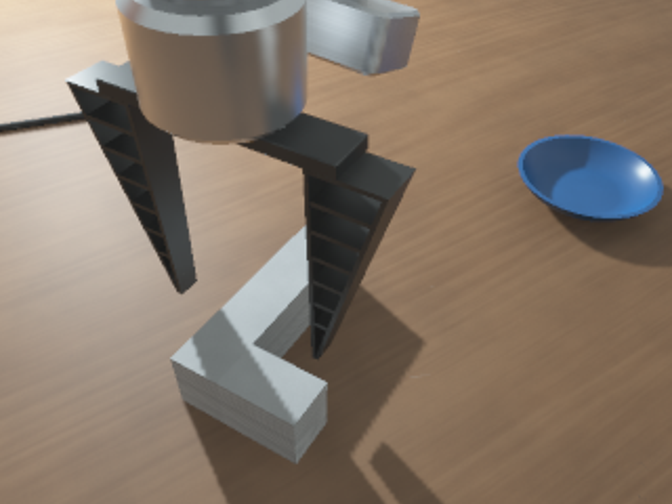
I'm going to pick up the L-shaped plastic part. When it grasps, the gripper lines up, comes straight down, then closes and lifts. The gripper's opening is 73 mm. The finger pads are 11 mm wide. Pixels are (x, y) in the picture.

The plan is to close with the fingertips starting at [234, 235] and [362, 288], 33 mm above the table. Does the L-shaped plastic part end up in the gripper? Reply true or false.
false
